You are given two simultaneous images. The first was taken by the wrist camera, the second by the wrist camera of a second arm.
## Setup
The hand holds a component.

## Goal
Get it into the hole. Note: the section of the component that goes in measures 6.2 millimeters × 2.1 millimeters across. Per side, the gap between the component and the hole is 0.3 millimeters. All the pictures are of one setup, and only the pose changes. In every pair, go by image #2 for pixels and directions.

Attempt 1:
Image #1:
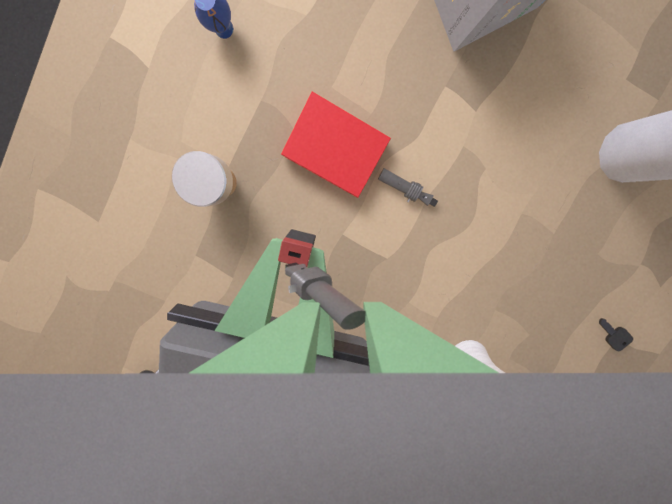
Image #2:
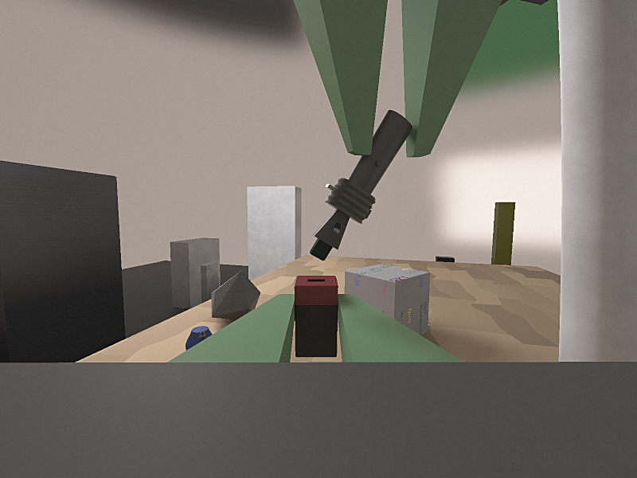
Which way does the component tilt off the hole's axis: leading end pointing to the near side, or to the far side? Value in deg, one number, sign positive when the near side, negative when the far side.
6

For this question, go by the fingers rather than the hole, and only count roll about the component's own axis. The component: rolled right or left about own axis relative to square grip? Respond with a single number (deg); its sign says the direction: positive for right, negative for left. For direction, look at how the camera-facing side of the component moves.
-1

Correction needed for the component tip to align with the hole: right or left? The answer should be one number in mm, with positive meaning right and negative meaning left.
0.0

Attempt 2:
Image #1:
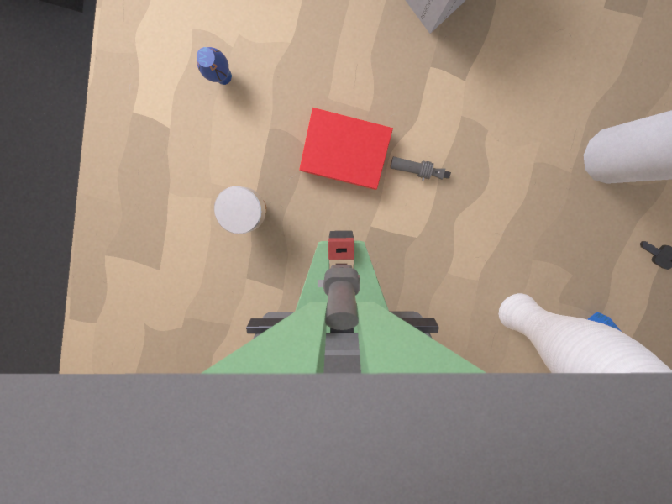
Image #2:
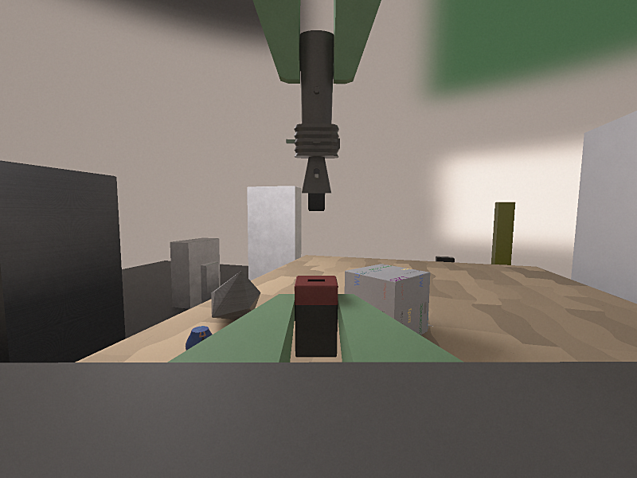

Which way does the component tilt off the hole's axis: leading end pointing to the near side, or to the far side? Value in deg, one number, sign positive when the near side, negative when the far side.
0

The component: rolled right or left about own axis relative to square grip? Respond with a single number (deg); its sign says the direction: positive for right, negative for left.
0

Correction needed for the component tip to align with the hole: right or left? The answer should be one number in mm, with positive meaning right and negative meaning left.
0.0

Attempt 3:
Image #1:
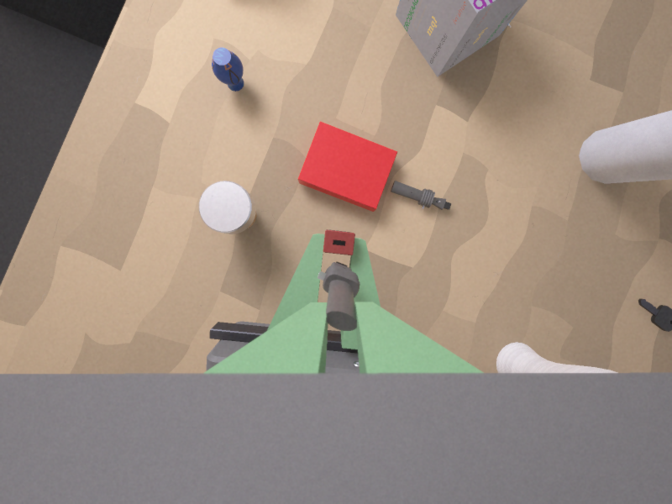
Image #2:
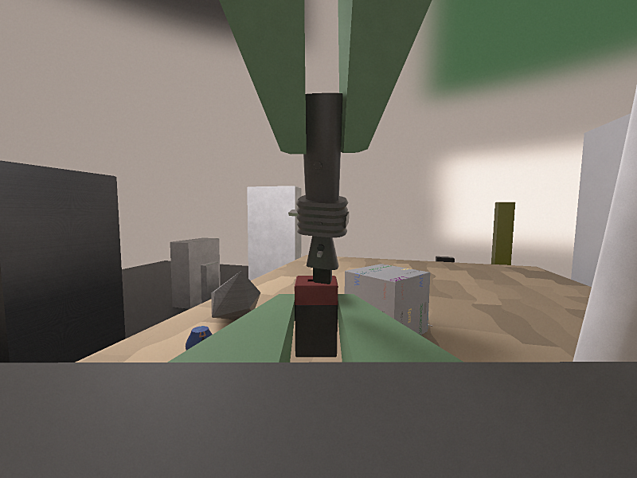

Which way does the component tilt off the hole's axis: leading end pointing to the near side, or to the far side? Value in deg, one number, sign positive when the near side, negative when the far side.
-12

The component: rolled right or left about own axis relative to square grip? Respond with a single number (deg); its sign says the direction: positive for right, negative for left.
-23

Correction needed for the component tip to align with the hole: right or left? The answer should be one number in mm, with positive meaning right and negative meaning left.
-2.3

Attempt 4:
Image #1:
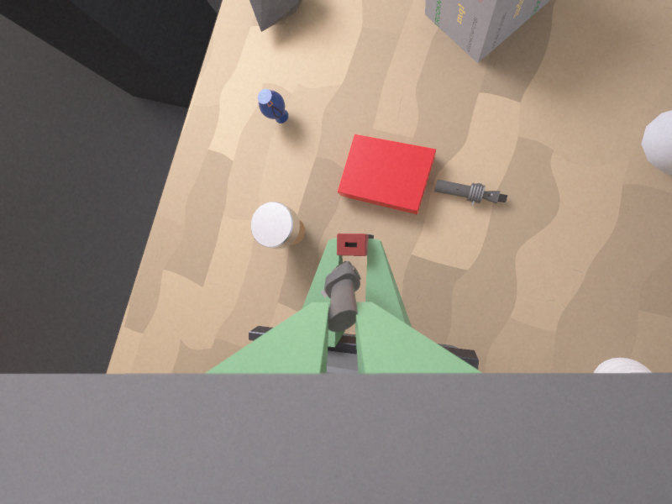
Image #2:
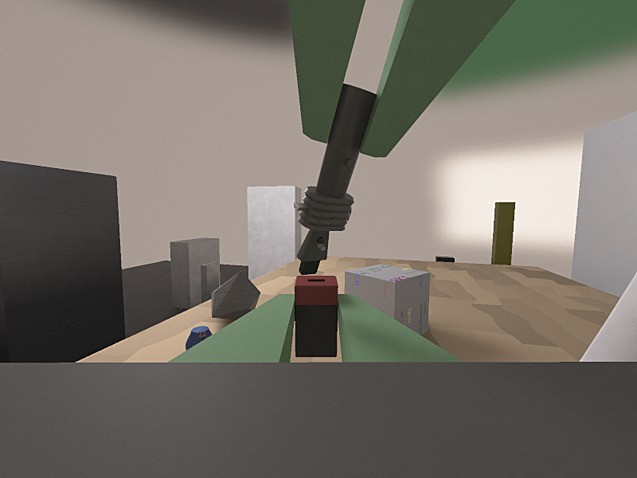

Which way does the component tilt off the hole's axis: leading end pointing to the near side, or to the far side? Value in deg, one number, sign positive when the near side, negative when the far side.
-15

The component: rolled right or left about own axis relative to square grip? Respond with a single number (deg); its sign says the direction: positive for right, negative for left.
32

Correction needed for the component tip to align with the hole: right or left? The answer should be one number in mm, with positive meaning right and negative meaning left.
3.3
